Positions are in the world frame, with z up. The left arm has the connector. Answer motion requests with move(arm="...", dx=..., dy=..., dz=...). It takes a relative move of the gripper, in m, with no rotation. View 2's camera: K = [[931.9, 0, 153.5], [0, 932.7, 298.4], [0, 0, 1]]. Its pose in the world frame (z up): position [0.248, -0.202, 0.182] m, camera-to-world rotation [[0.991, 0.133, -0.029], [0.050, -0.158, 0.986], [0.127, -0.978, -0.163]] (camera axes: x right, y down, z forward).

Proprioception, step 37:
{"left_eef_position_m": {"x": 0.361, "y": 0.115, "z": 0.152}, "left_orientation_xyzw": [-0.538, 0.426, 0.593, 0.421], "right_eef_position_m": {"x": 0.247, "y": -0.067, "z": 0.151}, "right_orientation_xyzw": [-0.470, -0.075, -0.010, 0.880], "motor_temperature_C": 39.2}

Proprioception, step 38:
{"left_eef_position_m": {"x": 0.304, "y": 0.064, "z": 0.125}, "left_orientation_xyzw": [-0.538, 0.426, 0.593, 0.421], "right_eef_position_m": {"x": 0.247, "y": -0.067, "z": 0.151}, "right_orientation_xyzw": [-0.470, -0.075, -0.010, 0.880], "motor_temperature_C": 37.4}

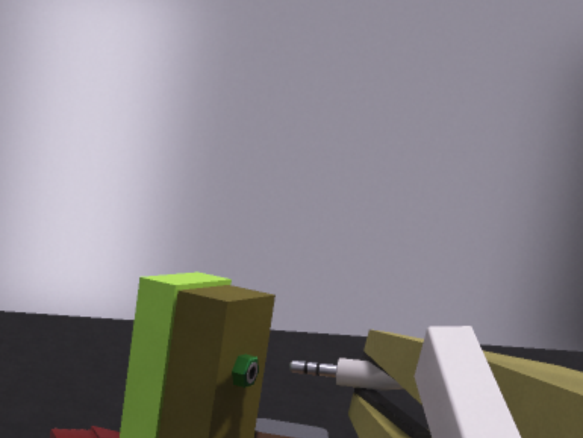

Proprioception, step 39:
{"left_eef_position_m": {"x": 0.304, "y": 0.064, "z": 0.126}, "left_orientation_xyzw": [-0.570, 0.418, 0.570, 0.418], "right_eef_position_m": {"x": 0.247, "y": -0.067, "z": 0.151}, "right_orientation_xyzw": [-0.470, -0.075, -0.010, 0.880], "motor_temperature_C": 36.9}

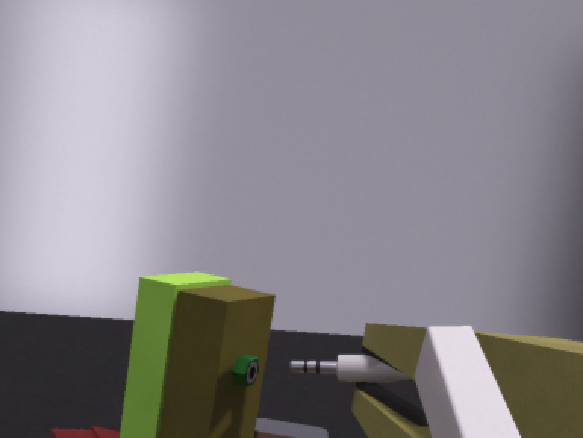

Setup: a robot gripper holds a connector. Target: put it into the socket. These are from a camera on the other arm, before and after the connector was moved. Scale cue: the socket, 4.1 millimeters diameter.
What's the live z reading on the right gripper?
0.151 m
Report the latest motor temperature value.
36.9 C
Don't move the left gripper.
move(arm="left", dx=0.000, dy=0.000, dz=0.000)
